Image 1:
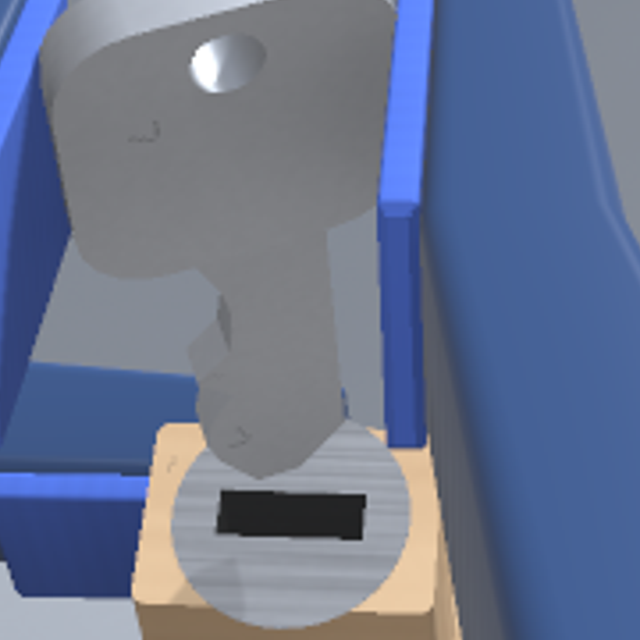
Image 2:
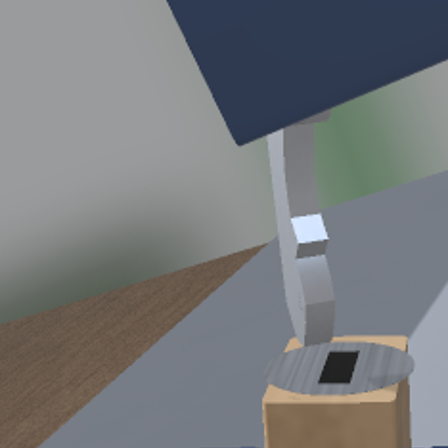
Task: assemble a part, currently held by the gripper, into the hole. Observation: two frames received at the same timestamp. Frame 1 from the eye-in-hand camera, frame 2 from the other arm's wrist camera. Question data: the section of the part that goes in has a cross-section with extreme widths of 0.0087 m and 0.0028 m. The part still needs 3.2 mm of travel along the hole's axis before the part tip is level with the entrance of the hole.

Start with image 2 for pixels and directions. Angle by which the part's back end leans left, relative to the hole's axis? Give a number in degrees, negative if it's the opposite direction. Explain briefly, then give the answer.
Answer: Tip at [314, 340]
20 mm back along its center line: [291, 133]
If it were straight, that would be at [302, 132]
The difference has a component of 10.7 px left
At about 11.1 px/mm, that's 10.7 / 11.1 = 1.0 mm
Its back end leans asin(1.0 / 20) = 3° that way, so its tip points right
So: 3
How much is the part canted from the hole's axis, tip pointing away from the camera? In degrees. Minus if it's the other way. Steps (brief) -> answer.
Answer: If it were straight, the part would be seen about 71° from end-on
It's seen about 71° from end-on
Its back end leans 71 - 71 = 0°
So: 0
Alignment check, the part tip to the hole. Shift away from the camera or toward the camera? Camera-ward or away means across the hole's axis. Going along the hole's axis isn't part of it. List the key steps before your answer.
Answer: Image 2: tip at [314, 340], hole at [339, 367]
Image 1: tip at [272, 455], hole at [291, 515]
Let g be the gap along the axis, d the offset away from image 2's camera, and s the offset to the right in image 2
s ≈ -2.2 mm
In image 2 it looks 2.7 mm out along the axis: 0.94 g + 0.35 d = 2.7
In image 1 it looks -0.6 mm across the axis (right is positive): 1.0 d - 0.09 s = -0.6
Solving: g = 3.2 mm, d = -0.8 mm
So: Away
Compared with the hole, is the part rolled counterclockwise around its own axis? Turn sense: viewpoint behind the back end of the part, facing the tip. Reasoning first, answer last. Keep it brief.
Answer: Across its tip, its midline runs from [300, 343] to [328, 337]
Matched to the hole, that would run from [300, 341] to [329, 339]
So it's rolled about 22° counterclockwise
So: Yes
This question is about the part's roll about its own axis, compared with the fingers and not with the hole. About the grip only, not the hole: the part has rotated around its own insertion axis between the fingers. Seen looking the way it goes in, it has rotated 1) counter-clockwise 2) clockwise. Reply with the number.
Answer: 1
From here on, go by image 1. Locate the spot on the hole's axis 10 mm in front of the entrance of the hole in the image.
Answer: [278, 423]
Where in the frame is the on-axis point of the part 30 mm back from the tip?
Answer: [229, 121]
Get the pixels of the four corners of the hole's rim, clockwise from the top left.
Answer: [221, 489], [366, 494], [362, 540], [214, 535]
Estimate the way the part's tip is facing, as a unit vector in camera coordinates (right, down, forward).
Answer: [0.03, 0.79, 0.61]
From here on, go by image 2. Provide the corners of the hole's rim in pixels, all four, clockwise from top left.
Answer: [329, 351], [359, 351], [350, 384], [317, 384]
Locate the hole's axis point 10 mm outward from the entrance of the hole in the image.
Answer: [334, 268]
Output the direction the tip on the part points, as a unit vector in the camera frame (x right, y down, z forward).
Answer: [0.07, 0.95, 0.31]
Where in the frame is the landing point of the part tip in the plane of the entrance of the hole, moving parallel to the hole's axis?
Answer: [316, 371]
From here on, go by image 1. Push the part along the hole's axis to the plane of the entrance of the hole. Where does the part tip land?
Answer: [276, 483]
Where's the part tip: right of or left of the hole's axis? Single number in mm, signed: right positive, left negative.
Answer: -0.6
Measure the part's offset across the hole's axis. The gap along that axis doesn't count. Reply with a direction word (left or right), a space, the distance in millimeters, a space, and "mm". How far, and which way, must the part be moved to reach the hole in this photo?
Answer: right 0.6 mm
